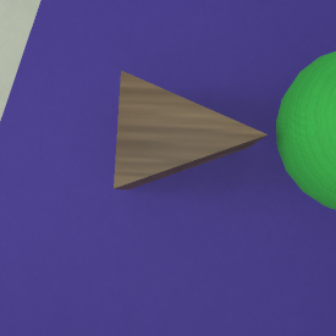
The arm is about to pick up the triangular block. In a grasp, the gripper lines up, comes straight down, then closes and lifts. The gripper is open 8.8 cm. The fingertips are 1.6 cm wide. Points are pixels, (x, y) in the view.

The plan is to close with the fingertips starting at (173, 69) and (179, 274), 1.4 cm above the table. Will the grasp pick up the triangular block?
Yes.
